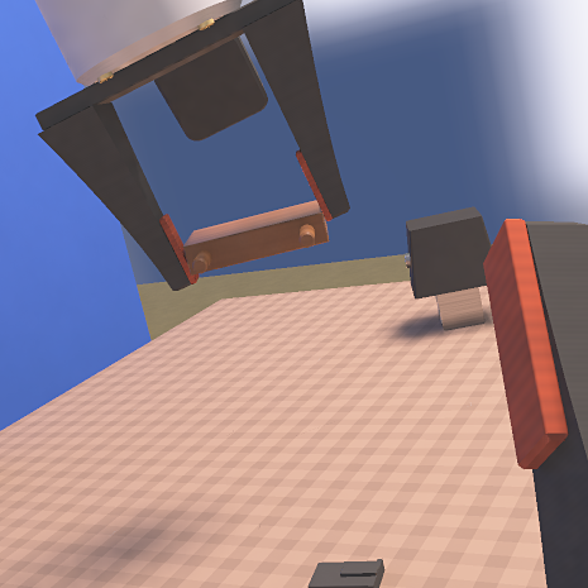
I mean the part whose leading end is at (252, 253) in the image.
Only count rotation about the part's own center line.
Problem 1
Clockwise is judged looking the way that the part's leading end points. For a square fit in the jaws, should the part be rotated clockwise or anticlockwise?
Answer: Clockwise
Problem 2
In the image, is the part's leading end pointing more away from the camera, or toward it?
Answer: Toward
